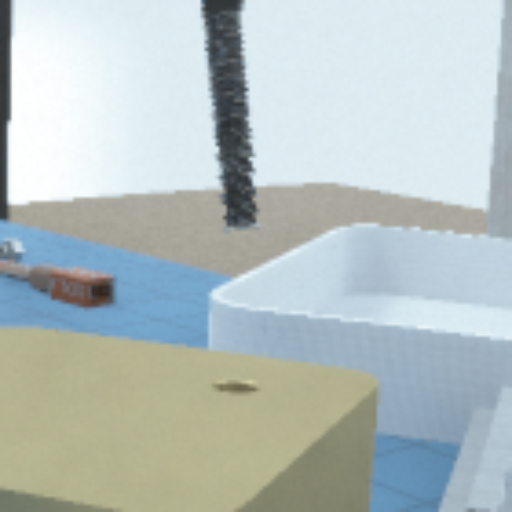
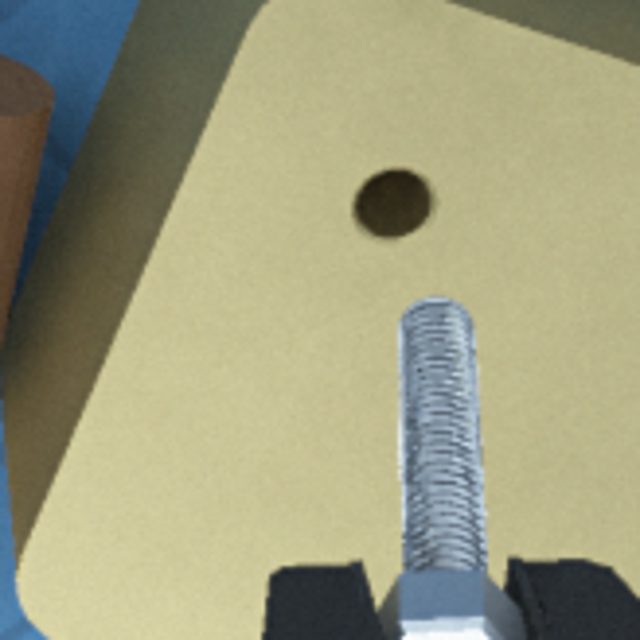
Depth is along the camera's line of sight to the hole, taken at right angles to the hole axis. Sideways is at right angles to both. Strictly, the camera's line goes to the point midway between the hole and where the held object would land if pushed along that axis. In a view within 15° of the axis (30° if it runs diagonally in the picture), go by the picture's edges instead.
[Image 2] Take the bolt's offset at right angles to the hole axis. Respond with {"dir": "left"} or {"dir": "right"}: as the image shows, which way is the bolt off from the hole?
{"dir": "left"}

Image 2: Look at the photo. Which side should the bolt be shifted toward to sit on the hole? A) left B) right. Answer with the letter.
B

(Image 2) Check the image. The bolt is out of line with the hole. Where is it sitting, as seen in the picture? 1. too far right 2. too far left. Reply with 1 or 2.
2

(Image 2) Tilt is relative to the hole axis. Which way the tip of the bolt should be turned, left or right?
It should be turned to the left.

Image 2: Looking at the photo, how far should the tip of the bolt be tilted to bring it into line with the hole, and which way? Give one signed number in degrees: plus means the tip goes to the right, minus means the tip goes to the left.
-12.1°

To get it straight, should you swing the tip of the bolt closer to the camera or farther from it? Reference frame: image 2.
farther
